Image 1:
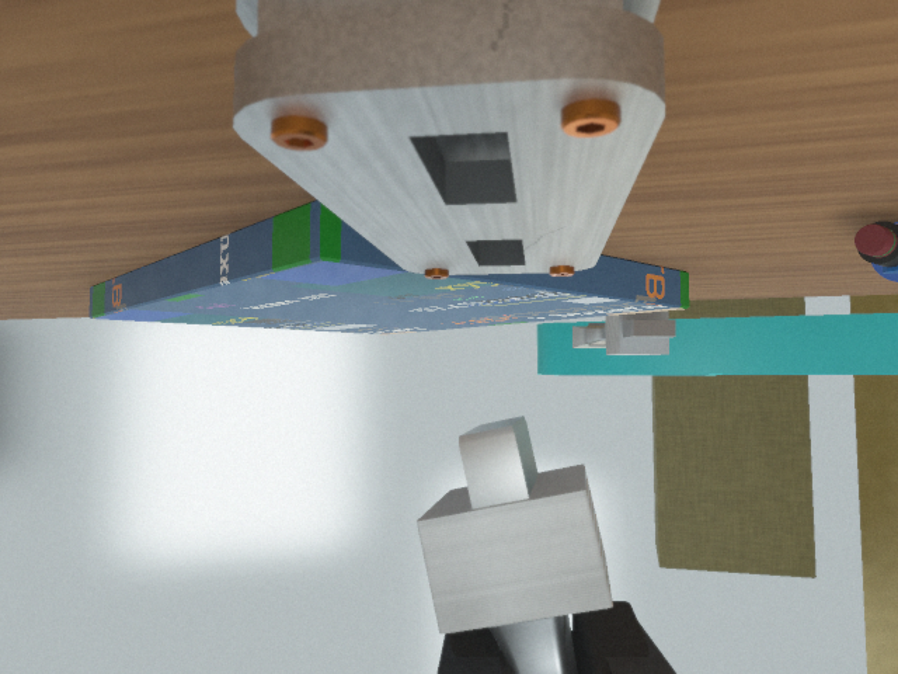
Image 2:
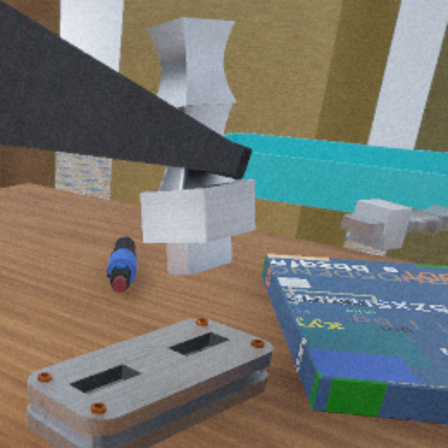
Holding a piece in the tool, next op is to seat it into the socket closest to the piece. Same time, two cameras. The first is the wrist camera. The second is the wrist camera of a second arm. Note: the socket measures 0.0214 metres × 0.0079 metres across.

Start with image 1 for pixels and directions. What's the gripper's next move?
Swing the piece's rear end 12.3° left, pivoting on its tip. Twist it 3.0° clockwise, as seen from its rear end. Move the piece 0.7 mm right and 5.3 mm farther from the camera. Then guide it straight in.
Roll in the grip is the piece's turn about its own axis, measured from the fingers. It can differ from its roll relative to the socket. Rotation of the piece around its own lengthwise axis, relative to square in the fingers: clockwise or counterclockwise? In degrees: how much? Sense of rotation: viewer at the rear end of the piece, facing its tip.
11.1° counterclockwise
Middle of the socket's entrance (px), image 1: x=498, y=254
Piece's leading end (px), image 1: x=494, y=425
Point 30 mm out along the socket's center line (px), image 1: x=499, y=452
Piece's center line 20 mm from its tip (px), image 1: x=525, y=566
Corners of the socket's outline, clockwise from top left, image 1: x=465, y=240, x=522, y=239, x=525, y=265, x=479, y=266
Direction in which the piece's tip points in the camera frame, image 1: [-0.21, -0.97, 0.10]
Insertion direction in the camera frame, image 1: [0.00, -1.00, 0.08]
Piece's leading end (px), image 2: x=200, y=268
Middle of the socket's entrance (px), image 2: x=199, y=343
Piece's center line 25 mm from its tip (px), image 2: x=196, y=179
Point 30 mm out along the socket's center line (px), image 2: x=213, y=250
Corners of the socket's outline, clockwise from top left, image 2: x=166, y=347, x=210, y=331, x=230, y=339, x=186, y=356
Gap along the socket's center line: 25.6 mm
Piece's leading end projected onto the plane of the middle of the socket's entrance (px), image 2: x=189, y=348
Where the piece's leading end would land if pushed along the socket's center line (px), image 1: x=493, y=247
